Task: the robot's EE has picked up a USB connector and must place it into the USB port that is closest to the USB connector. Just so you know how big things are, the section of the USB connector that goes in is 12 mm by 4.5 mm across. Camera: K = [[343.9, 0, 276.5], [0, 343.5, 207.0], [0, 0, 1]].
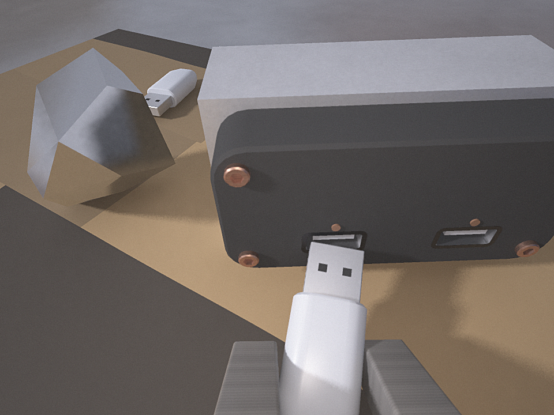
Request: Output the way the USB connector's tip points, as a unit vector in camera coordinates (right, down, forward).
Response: [0.19, -0.88, 0.44]

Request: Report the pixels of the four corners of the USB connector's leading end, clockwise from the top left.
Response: (311, 240), (364, 250), (360, 257), (309, 247)

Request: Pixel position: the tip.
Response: (336, 249)

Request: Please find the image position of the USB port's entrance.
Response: (333, 242)

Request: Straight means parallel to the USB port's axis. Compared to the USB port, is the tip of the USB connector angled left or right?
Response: Right.

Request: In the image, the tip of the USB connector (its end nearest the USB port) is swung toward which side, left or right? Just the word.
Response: right

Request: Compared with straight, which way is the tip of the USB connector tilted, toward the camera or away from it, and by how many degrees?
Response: Toward the camera, 15°

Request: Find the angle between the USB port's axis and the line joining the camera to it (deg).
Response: 52 deg

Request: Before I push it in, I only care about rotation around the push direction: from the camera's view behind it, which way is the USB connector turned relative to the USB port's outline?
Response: Clockwise

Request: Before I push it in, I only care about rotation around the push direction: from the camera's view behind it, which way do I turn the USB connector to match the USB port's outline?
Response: Counterclockwise

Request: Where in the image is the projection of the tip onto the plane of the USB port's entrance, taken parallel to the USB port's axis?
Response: (335, 242)

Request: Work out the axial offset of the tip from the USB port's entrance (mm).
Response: 2.0 mm
